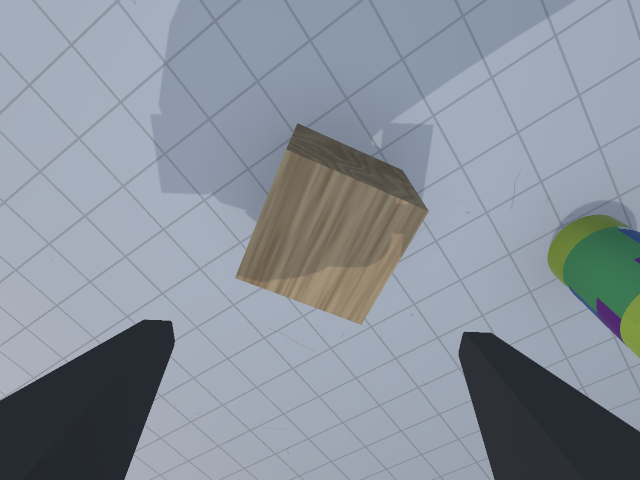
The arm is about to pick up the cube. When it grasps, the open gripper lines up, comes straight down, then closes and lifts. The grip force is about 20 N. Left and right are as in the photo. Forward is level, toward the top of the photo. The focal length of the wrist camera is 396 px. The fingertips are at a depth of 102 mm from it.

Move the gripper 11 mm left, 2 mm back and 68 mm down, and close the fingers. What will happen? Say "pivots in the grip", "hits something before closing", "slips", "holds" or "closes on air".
hits something before closing

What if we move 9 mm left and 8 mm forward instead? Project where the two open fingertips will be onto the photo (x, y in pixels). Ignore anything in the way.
(130, 306) and (427, 317)

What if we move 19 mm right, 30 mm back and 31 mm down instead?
(268, 345) and (473, 353)

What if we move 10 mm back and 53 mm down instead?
(225, 264) and (415, 271)

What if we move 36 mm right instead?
(312, 332) and (601, 343)
